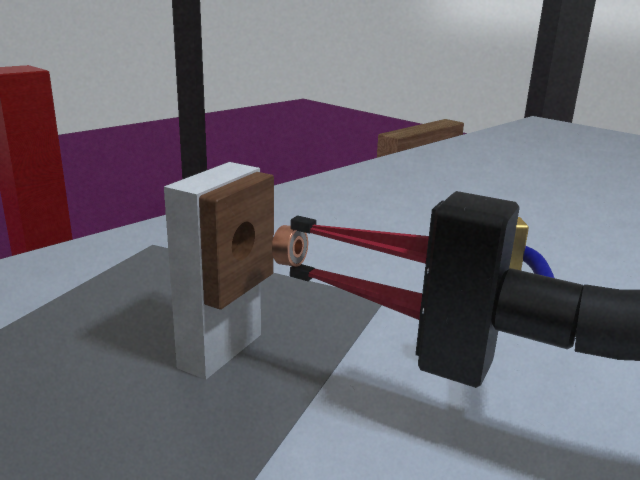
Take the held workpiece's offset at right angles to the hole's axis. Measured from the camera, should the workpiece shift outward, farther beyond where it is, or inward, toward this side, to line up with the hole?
Inward

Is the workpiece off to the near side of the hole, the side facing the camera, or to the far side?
far

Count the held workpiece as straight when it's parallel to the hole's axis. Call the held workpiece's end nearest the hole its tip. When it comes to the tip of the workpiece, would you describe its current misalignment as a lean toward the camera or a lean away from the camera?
Away

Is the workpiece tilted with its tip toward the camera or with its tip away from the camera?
It's tilted 3° with its tip away from the camera.

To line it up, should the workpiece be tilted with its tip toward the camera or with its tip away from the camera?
Tilt it 3° with its tip toward the camera.

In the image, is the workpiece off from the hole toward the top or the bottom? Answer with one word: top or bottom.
top

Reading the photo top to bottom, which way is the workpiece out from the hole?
Toward the top

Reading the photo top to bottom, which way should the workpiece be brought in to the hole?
Toward the bottom

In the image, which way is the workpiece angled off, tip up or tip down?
Tip down
